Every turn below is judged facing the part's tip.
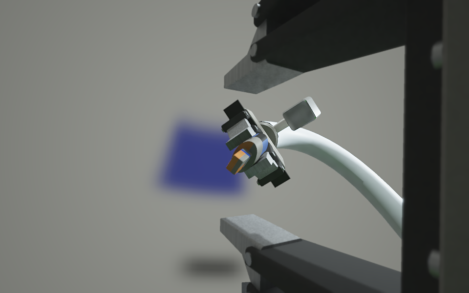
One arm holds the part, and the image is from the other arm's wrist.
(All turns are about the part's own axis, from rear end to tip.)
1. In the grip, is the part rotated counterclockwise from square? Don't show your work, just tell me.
Yes
